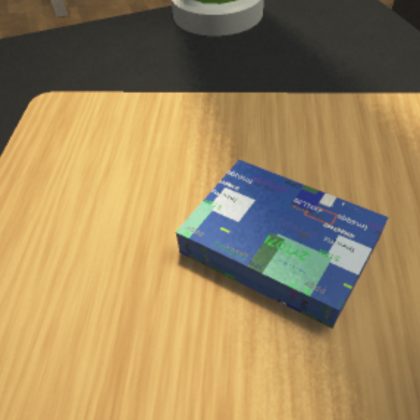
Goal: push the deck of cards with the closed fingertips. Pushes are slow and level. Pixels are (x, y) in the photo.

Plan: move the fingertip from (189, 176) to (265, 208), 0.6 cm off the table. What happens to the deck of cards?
It slides, and turns clockwise by about 20° (seen from above).

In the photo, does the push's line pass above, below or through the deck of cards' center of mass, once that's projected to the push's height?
Above it

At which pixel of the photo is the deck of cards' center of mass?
(281, 235)

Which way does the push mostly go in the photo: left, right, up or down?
right
